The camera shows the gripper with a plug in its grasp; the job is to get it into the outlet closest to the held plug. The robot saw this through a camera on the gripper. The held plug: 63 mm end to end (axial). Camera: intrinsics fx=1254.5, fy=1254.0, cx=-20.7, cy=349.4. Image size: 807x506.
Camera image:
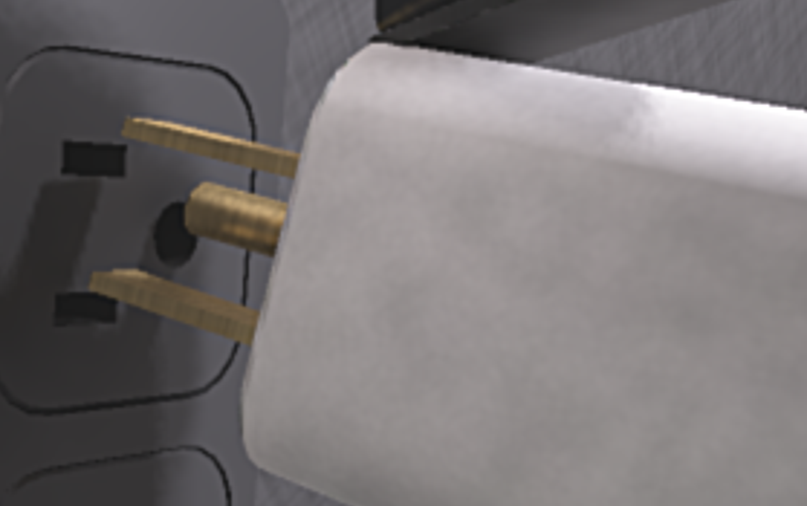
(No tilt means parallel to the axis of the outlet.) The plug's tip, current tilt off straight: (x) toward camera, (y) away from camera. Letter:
x
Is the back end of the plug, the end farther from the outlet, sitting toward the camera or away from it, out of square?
Away from it
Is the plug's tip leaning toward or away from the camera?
It's leaning toward the camera.
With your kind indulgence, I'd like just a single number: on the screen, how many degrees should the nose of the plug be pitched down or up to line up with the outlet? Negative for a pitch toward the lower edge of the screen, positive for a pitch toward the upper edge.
-10°
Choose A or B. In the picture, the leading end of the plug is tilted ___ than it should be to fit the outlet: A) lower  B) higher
B
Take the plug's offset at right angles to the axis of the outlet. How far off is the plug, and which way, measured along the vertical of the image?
2.7 mm toward the top
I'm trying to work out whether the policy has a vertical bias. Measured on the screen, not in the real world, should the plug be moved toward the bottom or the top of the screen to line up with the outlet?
Bottom
